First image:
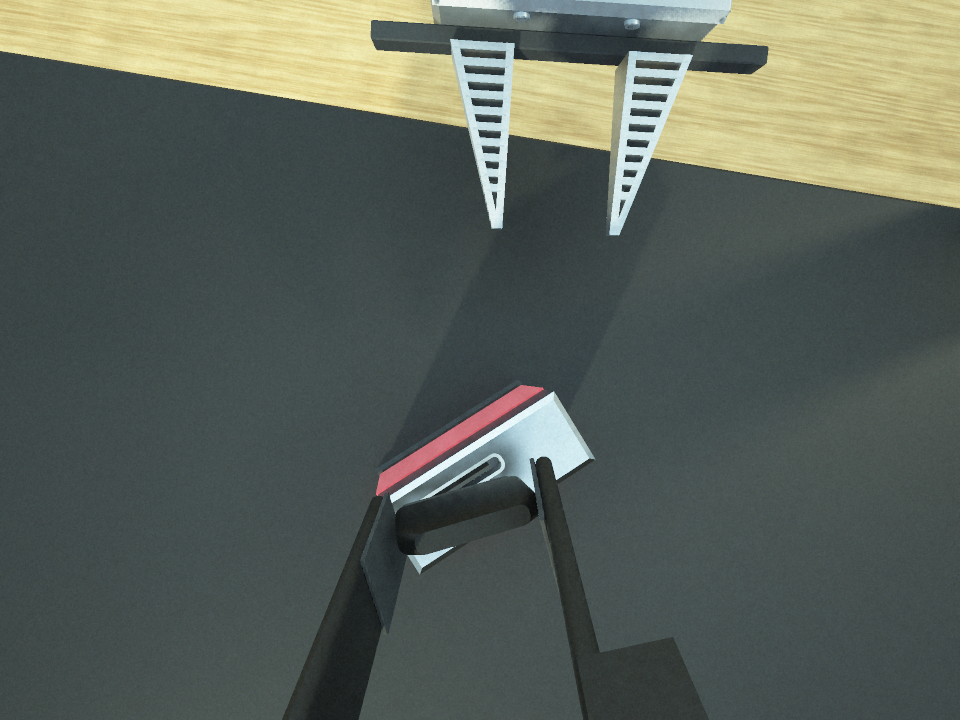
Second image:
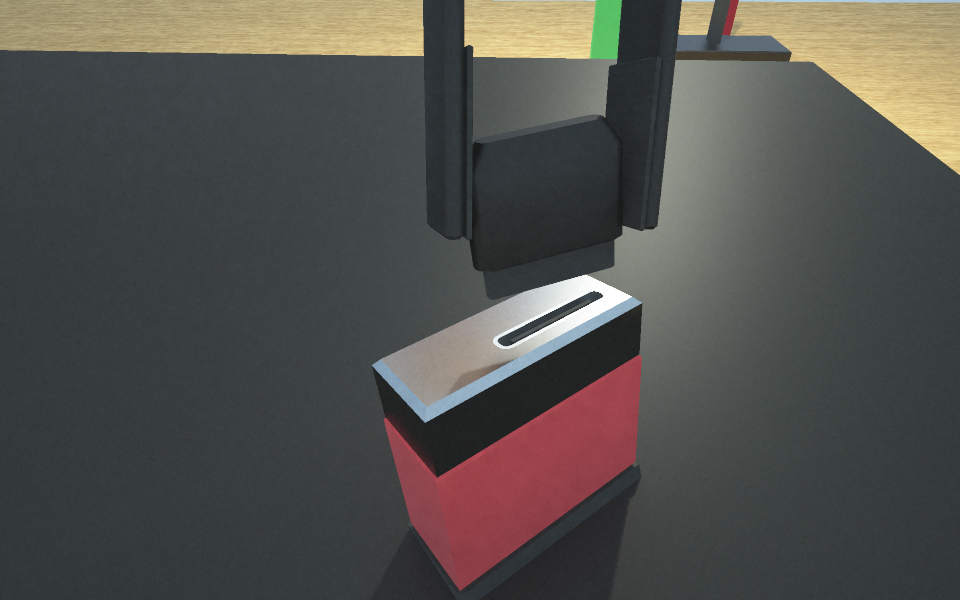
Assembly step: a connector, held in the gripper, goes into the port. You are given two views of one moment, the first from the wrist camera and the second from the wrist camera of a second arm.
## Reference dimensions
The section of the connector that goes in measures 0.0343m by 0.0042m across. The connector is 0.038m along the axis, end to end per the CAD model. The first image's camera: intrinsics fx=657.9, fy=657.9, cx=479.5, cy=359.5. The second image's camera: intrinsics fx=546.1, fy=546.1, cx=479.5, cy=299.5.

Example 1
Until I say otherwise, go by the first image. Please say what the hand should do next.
Roll the connector 17 degrees counterclockwise, as seen from its back end. Then guide it straight in.
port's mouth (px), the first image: (454, 489)
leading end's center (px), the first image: (457, 496)
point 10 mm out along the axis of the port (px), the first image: (457, 495)
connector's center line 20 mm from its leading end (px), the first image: (465, 512)
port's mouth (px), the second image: (552, 317)
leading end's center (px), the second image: (551, 280)
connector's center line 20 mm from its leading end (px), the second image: (545, 204)
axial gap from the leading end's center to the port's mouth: 1.12 cm
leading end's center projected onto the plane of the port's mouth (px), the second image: (553, 317)
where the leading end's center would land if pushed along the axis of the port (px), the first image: (454, 489)
